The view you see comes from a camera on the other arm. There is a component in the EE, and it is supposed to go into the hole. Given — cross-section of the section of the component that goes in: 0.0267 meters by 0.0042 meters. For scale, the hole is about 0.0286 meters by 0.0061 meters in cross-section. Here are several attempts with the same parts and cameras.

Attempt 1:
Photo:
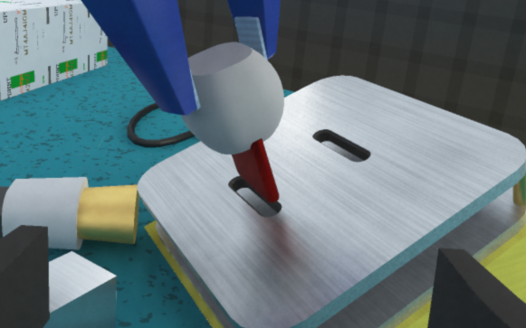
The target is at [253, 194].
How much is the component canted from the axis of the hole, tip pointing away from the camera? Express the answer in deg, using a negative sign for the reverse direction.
0.0

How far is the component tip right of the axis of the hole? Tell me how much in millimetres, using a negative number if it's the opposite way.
+2.5

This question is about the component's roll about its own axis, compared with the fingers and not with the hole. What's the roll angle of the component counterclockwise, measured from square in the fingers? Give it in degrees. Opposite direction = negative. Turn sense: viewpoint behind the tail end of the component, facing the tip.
-25.3

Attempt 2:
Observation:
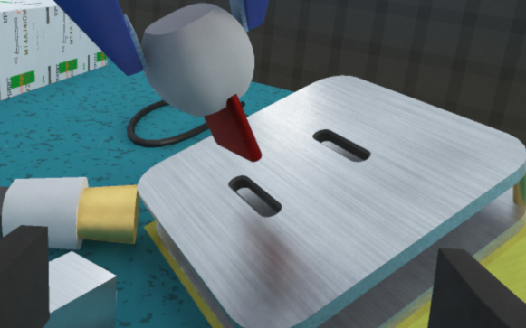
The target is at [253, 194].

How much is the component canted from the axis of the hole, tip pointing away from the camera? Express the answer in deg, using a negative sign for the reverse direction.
-1.3

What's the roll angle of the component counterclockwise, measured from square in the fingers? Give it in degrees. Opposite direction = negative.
+14.5

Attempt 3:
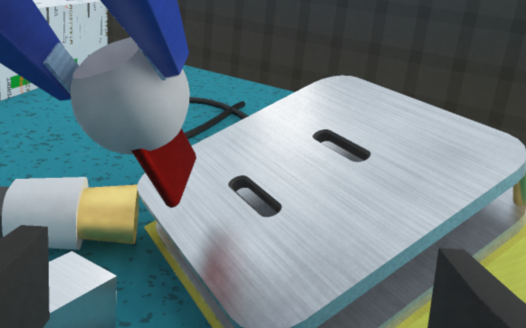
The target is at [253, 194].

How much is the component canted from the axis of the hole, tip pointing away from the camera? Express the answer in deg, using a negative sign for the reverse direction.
+1.7

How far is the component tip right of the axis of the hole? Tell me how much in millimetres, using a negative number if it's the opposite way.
-20.5

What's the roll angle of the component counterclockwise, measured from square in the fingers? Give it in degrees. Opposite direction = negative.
+5.7
